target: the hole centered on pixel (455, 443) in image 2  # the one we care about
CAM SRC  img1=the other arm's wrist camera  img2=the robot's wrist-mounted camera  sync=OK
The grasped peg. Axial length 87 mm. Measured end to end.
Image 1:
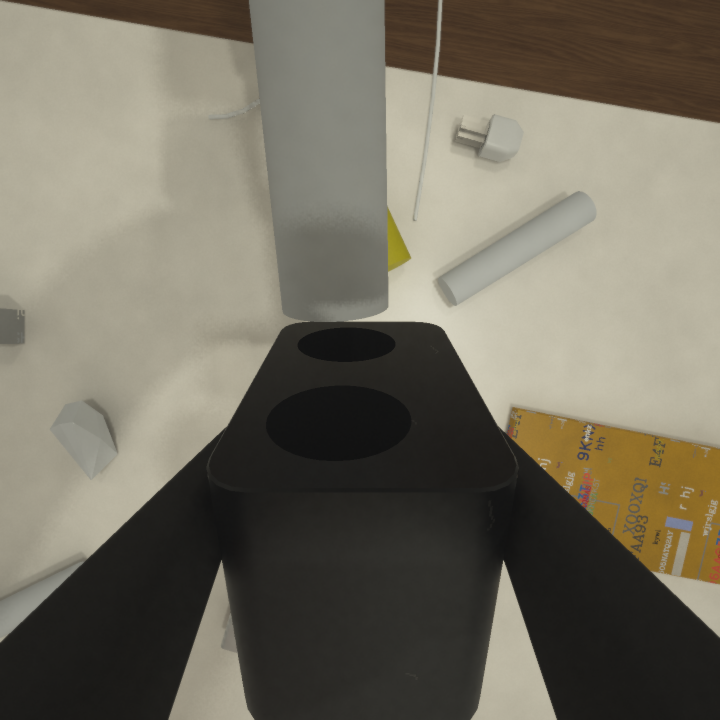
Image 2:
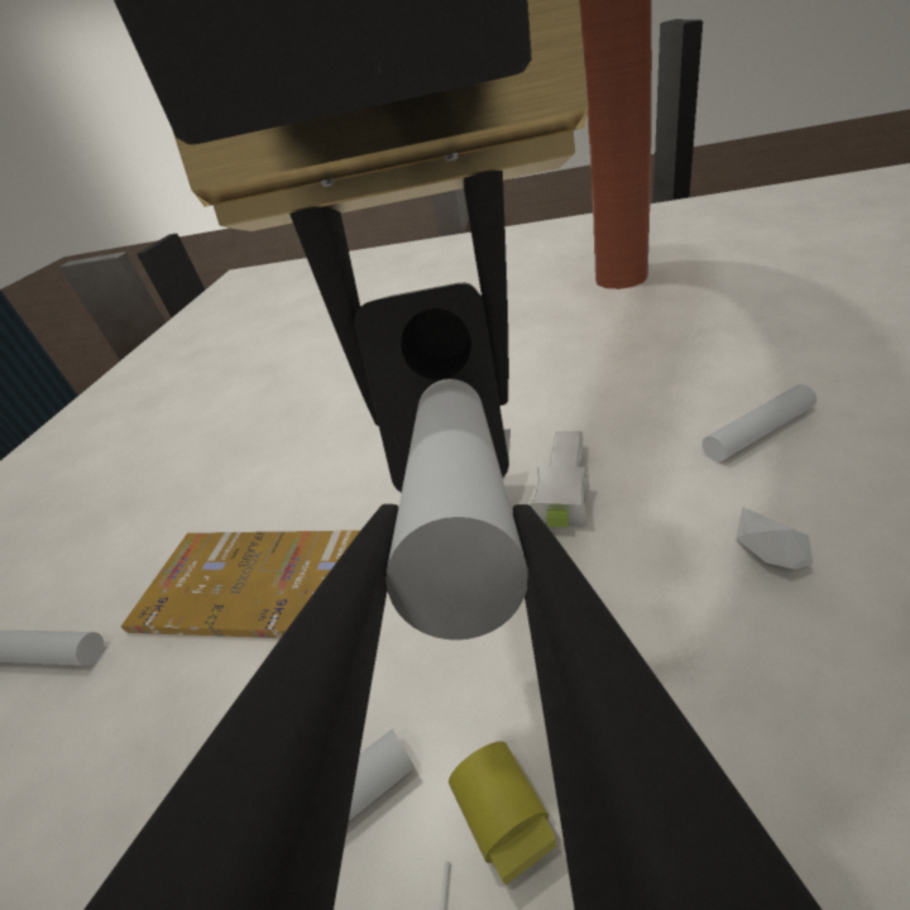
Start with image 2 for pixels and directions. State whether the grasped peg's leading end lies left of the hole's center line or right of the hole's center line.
left

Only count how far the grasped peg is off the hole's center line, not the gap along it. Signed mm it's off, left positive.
2.2 mm

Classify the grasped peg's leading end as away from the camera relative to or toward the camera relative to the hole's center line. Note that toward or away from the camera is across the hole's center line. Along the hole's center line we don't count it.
toward

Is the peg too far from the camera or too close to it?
Too close to the camera, by 13.1 mm.

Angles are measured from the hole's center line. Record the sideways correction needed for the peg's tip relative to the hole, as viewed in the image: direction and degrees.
Right, 2.2°

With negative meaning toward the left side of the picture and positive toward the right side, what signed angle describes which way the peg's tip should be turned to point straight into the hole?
+2.2°

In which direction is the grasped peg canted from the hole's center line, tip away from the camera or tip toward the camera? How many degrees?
toward, 0.3°

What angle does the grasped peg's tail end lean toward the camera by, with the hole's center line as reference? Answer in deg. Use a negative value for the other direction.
-0.3

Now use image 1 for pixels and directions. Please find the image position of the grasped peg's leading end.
(335, 306)

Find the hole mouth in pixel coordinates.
(346, 342)

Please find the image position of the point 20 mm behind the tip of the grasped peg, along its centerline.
(328, 182)

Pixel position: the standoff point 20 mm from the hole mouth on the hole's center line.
(345, 247)

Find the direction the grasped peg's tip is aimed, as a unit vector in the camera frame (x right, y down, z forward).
[0.04, 0.93, 0.36]

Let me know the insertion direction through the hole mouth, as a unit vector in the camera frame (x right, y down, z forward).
[0.00, 0.93, 0.37]

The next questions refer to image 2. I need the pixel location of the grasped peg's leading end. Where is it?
(450, 411)

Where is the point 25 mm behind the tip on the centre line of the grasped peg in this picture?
(451, 437)

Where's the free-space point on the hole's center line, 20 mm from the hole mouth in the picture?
(453, 464)

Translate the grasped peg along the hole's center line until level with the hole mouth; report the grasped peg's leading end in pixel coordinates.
(451, 401)

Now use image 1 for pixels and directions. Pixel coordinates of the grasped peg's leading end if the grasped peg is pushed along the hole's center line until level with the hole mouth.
(337, 367)

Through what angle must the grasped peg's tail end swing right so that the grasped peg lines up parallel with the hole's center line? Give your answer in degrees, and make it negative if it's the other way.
2.0

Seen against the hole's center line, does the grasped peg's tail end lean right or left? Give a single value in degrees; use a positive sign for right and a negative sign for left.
-2.0
